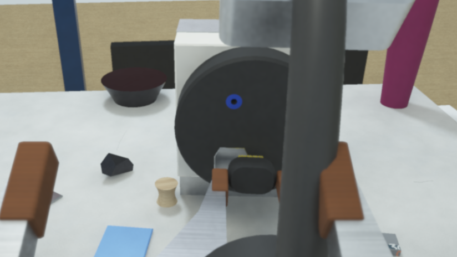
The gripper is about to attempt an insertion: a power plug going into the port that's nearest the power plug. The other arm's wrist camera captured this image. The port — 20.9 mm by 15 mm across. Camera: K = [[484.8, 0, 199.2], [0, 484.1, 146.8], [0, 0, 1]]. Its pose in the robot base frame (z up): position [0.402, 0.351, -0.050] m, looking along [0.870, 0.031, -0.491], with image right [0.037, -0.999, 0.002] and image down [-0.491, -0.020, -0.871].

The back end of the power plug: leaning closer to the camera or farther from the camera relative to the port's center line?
Closer
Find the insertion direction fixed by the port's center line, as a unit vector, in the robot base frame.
[1.00, 0.00, 0.00]
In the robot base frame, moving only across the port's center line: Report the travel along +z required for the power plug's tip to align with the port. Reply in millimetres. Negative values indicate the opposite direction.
2.1
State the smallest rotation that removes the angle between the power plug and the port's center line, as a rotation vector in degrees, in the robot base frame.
[0, -20, 2]
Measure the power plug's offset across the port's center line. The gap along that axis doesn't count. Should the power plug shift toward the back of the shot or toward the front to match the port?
Toward the front
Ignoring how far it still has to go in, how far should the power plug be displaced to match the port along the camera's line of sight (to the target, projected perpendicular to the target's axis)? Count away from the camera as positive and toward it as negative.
-3.3 mm
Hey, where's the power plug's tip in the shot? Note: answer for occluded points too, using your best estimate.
(250, 167)
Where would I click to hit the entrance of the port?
(231, 158)
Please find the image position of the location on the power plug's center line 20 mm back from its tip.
(251, 174)
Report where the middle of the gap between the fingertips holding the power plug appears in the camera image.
(251, 177)
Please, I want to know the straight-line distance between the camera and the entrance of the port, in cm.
30.5 cm
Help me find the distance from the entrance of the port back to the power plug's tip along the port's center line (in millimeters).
5.9
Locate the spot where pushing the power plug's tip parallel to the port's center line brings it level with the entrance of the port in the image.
(249, 162)
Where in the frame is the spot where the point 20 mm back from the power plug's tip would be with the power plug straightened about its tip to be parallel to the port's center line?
(251, 185)
